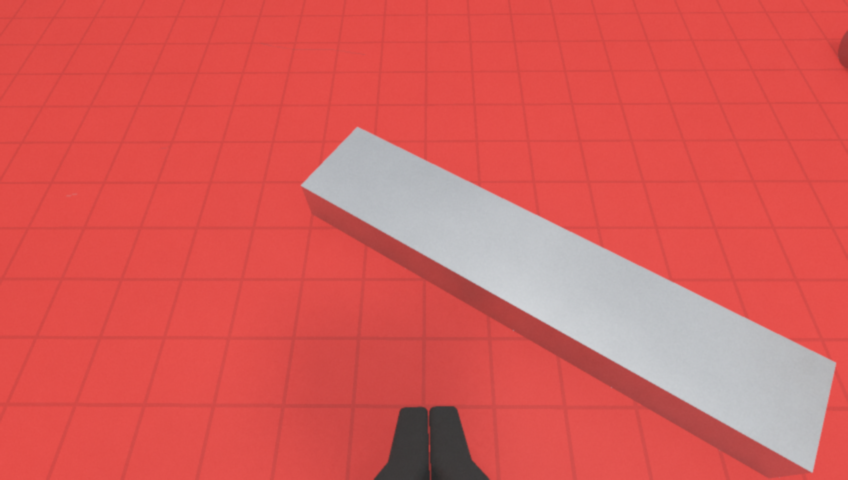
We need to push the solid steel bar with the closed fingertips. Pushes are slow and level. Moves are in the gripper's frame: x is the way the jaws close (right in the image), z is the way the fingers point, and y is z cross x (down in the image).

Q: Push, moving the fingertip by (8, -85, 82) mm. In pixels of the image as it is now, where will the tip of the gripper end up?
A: (439, 131)

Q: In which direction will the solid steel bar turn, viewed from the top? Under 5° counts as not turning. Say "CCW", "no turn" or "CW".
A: CW
